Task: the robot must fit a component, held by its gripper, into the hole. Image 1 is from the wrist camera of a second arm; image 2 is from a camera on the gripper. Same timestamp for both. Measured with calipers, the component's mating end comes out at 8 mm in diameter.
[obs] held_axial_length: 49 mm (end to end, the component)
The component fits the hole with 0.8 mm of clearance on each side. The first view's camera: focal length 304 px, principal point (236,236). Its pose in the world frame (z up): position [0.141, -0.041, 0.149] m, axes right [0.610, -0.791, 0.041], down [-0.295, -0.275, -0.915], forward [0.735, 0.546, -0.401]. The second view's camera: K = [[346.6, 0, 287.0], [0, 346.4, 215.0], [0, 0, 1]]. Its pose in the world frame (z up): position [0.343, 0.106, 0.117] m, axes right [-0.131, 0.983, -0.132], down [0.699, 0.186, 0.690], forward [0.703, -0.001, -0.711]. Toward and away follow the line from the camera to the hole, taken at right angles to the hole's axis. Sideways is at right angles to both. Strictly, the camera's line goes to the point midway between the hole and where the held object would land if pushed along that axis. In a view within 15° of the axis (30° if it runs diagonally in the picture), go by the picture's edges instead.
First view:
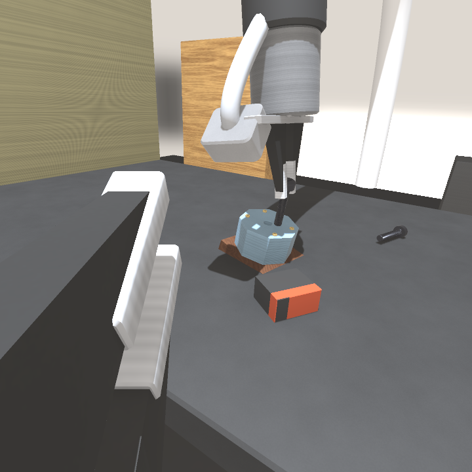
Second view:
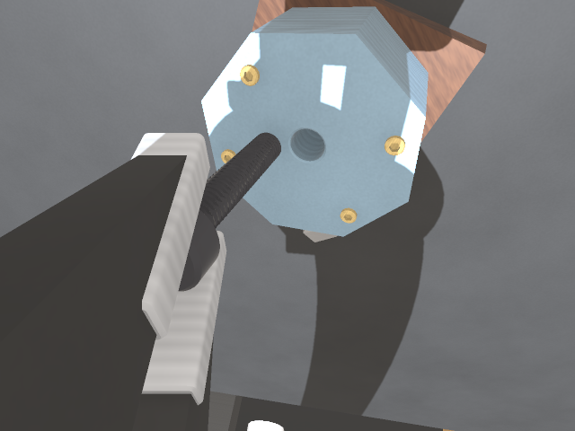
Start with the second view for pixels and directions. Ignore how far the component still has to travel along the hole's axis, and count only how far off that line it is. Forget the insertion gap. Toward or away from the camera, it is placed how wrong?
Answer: Too far away from the camera
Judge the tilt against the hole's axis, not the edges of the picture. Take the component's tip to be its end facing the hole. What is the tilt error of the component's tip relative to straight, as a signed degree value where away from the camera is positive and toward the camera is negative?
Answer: +6°
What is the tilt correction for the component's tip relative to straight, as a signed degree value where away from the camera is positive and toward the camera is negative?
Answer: -6°
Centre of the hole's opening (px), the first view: (268,222)
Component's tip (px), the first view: (277,224)
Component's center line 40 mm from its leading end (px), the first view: (285,189)
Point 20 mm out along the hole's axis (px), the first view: (272,205)
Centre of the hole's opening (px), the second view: (306,146)
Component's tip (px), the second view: (267,146)
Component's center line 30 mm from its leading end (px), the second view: (214,199)
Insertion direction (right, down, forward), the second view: [0.31, -0.62, 0.72]
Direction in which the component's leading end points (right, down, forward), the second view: [0.31, -0.52, 0.80]
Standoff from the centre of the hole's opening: 3 mm
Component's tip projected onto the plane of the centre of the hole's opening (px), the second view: (271,141)
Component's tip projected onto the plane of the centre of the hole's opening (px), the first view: (277,226)
